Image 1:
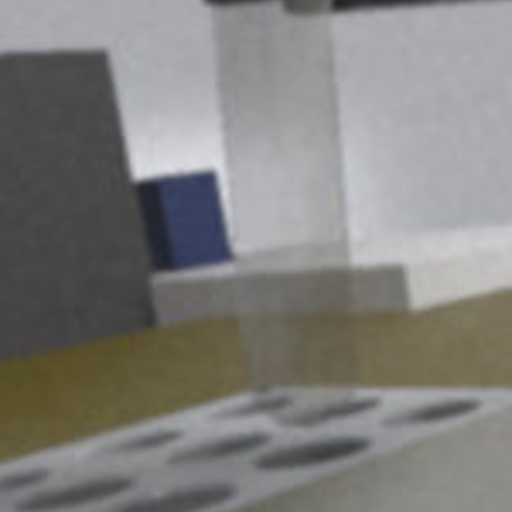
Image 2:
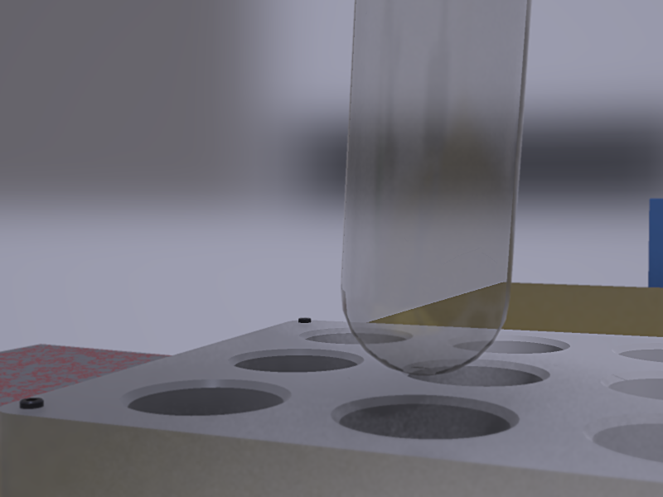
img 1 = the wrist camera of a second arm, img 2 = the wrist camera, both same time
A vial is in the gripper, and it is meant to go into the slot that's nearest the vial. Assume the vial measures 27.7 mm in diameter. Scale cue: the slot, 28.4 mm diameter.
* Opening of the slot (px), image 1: (312, 452)
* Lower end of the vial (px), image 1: (307, 425)
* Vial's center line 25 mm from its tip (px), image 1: (298, 327)
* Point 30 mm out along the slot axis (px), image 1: (291, 337)
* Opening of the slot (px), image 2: (424, 414)
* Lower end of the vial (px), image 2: (419, 371)
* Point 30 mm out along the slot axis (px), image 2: (424, 234)
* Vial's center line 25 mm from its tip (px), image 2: (428, 221)
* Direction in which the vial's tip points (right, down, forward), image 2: [-0.05, 0.99, 0.11]
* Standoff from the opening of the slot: 7.4 mm
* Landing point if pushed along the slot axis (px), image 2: (419, 415)
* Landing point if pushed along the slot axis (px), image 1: (312, 453)
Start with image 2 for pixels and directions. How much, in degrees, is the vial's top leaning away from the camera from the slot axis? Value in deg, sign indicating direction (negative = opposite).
-4
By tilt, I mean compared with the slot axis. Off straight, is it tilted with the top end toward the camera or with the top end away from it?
Top toward
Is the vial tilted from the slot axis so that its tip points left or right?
Left
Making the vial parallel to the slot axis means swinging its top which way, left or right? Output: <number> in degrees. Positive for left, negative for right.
3
